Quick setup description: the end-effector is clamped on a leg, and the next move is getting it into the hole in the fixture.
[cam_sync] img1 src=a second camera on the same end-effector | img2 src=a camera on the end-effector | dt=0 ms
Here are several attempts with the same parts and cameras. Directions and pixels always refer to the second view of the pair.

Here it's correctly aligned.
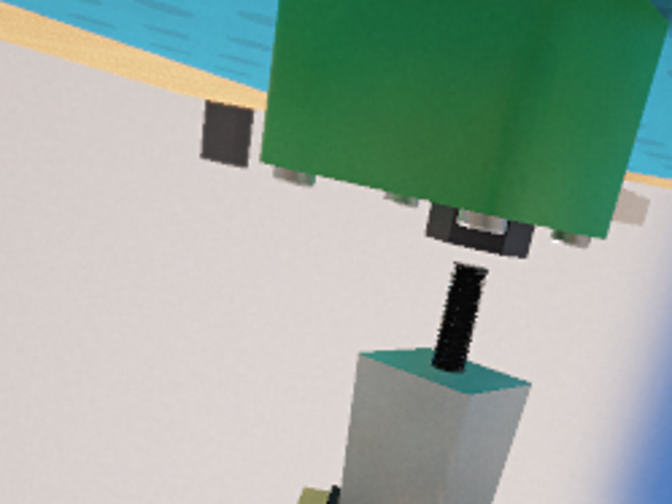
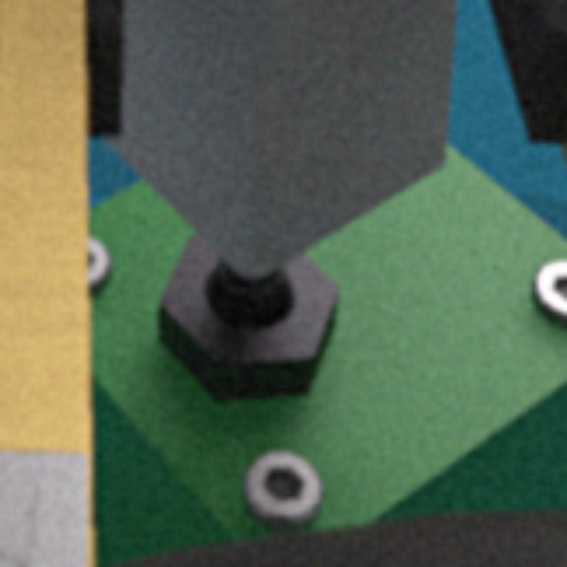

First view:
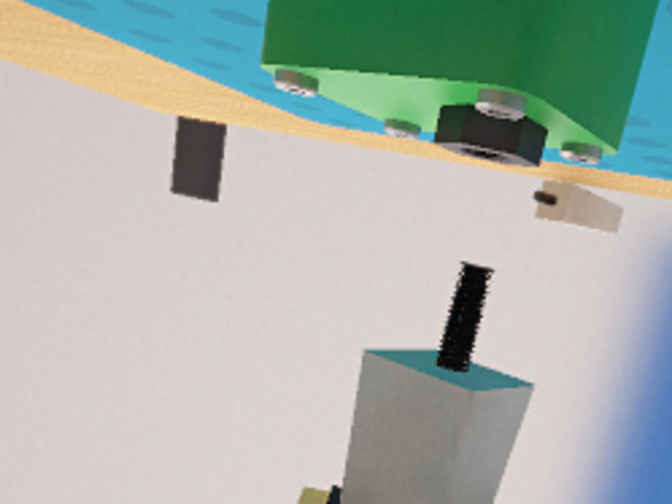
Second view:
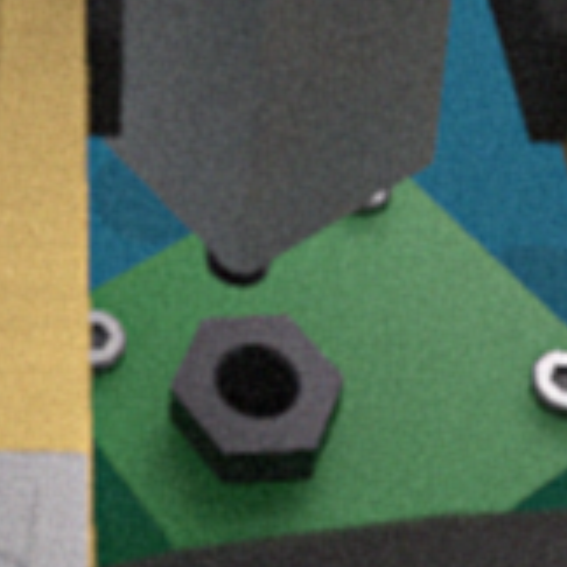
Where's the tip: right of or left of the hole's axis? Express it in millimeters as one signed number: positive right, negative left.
-2.7

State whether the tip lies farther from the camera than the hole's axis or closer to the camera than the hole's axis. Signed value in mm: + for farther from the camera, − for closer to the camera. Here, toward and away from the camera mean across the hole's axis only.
0.7

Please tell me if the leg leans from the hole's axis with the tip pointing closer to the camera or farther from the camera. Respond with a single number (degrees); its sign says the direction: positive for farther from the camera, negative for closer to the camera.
-2

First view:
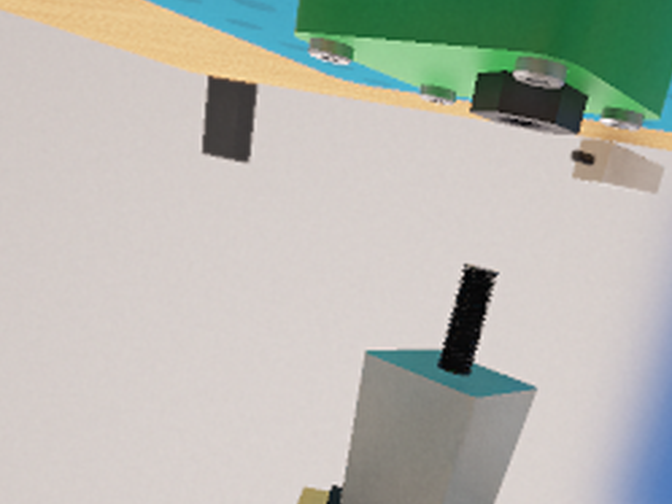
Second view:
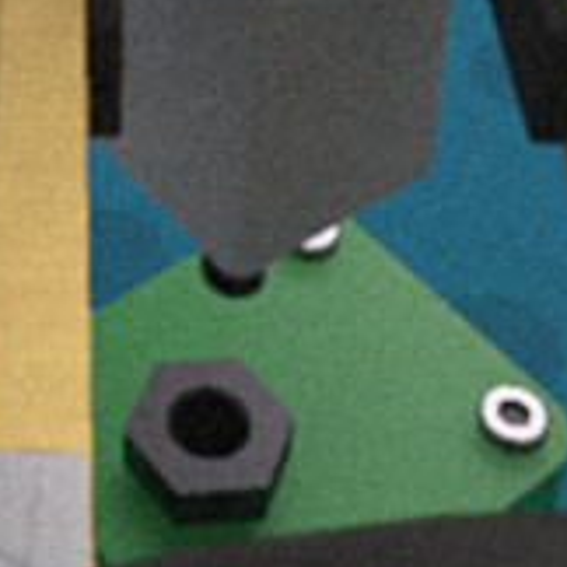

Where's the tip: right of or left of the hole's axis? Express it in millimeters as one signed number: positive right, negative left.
1.4

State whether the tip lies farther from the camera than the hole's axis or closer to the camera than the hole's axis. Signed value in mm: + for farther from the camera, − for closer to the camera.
-0.2

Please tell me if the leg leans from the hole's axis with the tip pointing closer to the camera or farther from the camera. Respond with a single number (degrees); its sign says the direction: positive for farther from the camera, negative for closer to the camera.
0

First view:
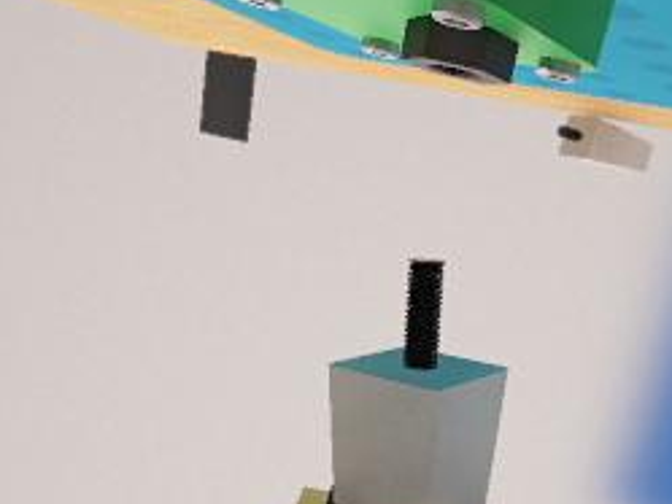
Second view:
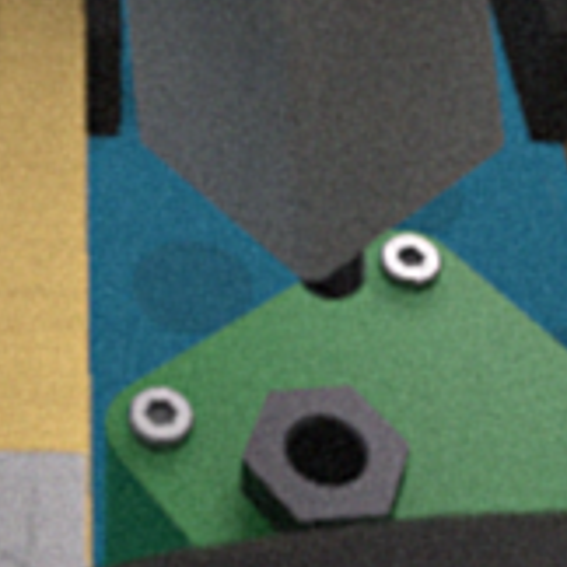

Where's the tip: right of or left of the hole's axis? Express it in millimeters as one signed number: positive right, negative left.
-1.1

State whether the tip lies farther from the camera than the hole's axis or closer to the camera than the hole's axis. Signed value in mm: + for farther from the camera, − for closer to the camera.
-2.1
